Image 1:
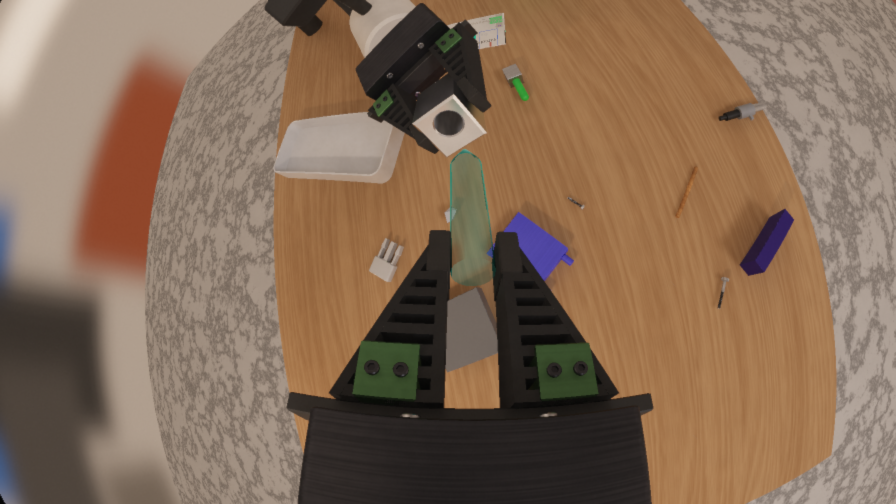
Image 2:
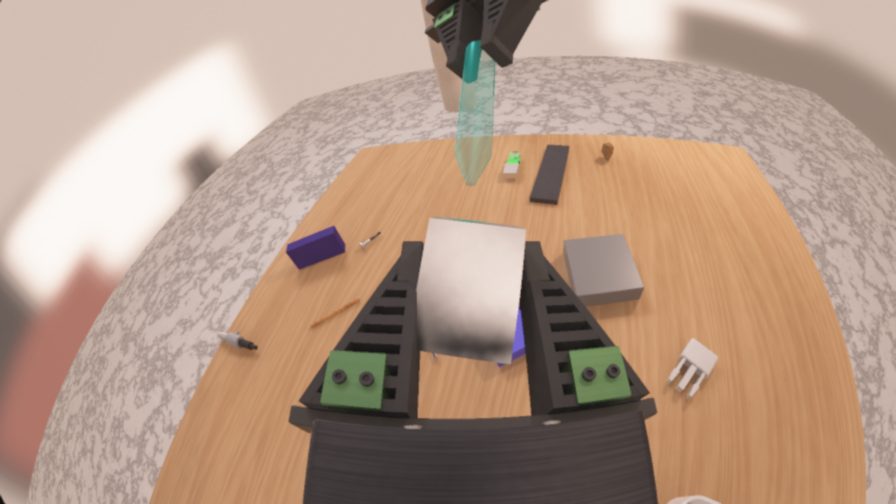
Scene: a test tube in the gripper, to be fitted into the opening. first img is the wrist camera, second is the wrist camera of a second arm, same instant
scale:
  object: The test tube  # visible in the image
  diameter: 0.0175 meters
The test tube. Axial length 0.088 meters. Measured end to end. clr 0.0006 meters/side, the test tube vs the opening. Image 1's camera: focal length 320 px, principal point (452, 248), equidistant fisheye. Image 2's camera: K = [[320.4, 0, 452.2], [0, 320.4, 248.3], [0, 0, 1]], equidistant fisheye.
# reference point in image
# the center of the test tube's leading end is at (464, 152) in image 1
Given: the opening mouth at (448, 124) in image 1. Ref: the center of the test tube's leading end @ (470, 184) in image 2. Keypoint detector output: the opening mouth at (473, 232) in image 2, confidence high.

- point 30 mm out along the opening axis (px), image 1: (448, 150)
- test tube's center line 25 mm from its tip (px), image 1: (466, 176)
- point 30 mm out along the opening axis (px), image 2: (482, 167)
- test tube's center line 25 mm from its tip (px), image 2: (474, 137)
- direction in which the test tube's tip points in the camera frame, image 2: [-0.10, 0.97, -0.23]
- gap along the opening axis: 26.0 mm
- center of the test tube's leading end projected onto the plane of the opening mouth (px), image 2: (462, 238)
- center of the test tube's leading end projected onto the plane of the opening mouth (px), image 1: (463, 129)
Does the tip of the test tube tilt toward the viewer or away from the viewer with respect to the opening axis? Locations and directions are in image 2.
away
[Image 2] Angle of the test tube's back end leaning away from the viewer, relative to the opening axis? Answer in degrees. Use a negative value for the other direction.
-3
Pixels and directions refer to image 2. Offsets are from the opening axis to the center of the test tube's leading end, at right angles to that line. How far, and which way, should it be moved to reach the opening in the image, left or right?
4.1 mm right
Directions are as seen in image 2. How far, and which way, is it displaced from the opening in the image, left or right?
4.1 mm left
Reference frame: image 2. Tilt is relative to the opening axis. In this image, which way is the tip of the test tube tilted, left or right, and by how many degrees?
Right, 3 degrees
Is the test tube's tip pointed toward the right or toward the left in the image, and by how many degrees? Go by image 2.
Toward the right, 3°
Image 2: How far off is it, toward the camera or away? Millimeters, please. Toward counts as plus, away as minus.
-9.6 mm
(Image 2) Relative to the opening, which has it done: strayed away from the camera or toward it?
away
